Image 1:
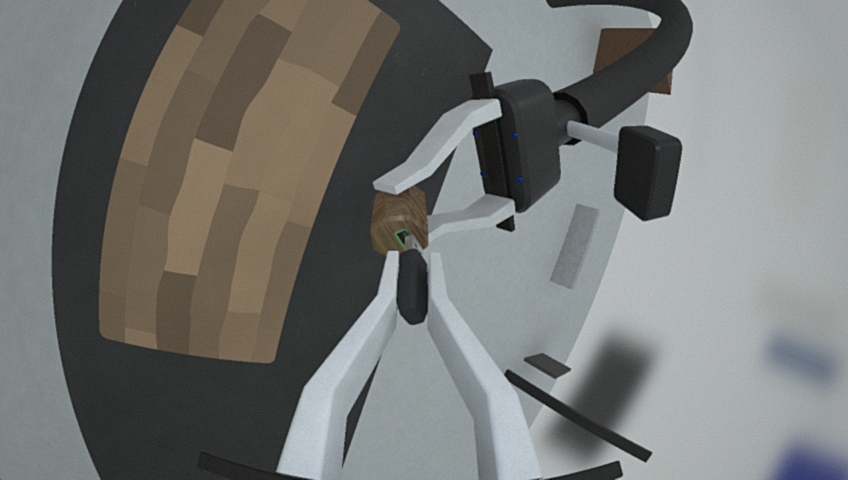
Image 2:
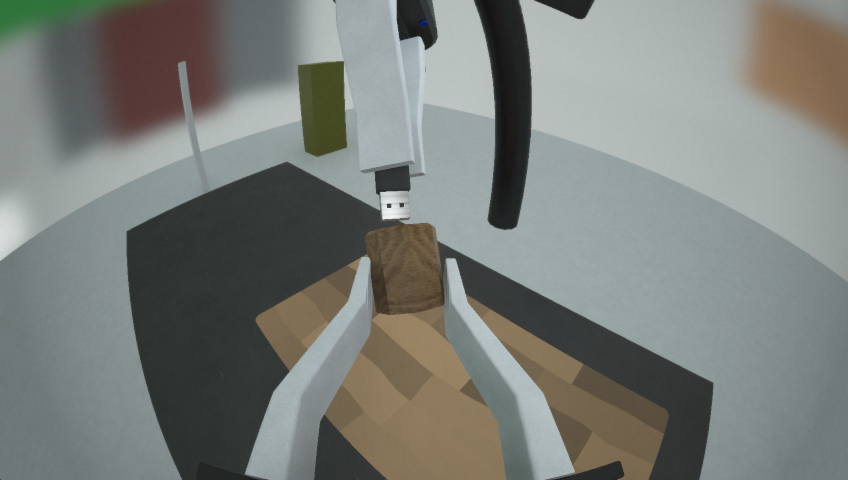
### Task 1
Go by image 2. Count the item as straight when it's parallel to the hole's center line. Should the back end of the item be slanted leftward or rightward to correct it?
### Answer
It should be slanted leftward.

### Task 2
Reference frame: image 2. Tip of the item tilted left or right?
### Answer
Left

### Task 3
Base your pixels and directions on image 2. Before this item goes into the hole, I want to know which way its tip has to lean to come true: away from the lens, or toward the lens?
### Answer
Away from the lens

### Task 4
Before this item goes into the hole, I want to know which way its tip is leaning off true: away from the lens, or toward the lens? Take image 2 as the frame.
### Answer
Toward the lens

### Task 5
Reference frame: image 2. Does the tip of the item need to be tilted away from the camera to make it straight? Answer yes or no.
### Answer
yes

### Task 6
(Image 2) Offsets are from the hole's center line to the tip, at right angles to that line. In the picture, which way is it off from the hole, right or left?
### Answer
left

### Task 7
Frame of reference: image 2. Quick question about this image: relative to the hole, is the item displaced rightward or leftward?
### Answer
It's displaced leftward.

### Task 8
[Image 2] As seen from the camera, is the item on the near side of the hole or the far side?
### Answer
near
